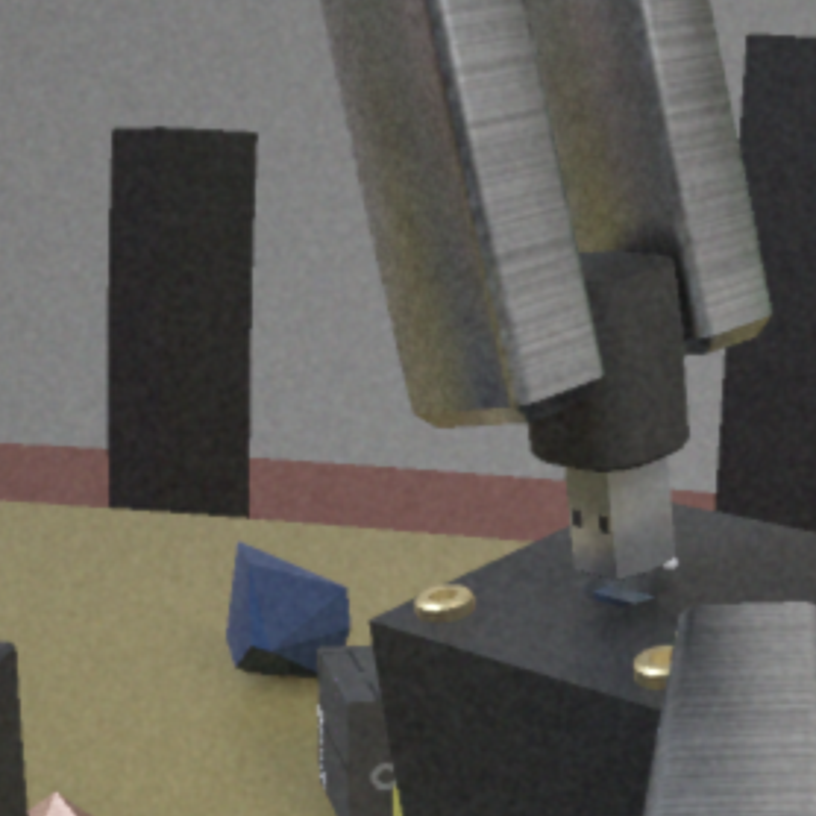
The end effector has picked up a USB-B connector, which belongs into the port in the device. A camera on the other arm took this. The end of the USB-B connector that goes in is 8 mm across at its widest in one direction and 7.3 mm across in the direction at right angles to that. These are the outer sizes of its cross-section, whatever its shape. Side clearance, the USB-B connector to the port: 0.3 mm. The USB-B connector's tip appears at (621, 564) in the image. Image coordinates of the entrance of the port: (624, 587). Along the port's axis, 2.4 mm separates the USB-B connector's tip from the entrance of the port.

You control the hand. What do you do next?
It's lined up and straight, so push it straight in.
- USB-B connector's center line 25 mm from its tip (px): (598, 317)
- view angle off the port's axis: 68°
